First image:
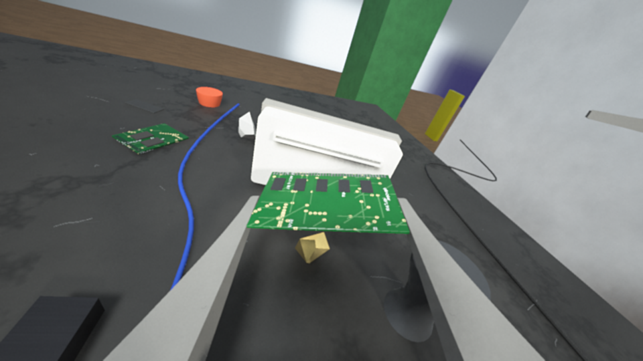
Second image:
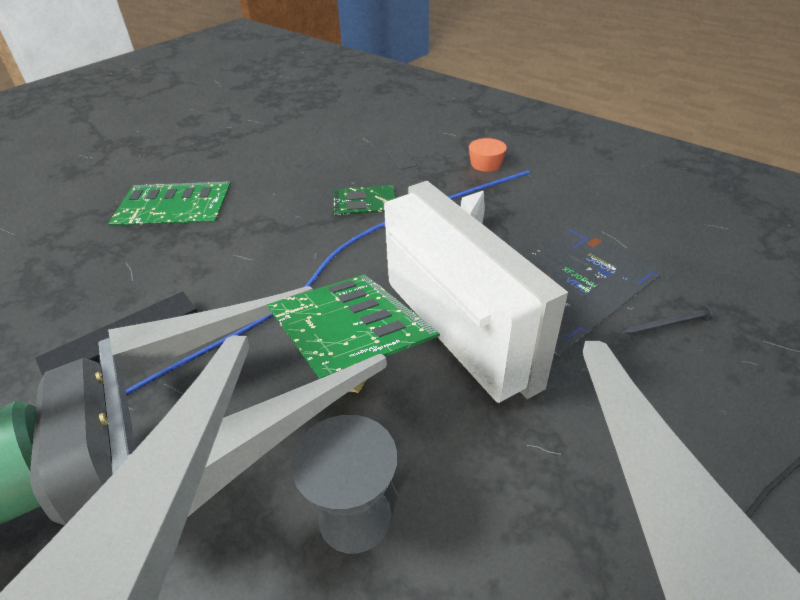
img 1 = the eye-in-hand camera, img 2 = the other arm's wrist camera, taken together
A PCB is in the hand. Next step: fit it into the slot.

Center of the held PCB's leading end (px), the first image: (329,174)
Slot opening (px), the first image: (329,151)
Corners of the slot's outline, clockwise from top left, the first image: (277,136), (379,162), (378,165), (277,139)
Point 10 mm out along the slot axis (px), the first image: (329,157)
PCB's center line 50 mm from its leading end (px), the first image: (327,221)
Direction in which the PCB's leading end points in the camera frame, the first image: [0.06, -0.51, 0.86]
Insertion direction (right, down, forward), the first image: [0.03, -0.57, 0.82]
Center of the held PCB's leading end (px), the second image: (398,301)
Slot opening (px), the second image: (429,273)
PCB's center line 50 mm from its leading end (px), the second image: (303,333)
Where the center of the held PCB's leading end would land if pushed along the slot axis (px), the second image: (431,287)
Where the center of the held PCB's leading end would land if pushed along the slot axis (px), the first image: (329,159)

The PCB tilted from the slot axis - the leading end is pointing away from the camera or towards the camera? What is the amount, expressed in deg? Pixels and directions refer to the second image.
Away, 0.7 degrees

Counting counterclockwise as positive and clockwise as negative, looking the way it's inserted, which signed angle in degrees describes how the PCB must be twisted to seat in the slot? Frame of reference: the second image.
-15.5°

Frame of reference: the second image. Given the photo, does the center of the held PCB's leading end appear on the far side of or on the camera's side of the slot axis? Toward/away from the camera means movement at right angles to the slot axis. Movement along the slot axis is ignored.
Far side

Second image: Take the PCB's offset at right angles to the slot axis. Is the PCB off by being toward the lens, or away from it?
Away from the lens, 4 mm.

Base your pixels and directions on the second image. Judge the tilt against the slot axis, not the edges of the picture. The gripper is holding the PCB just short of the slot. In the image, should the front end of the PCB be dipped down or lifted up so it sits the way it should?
up

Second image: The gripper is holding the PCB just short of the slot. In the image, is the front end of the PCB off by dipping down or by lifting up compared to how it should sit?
down
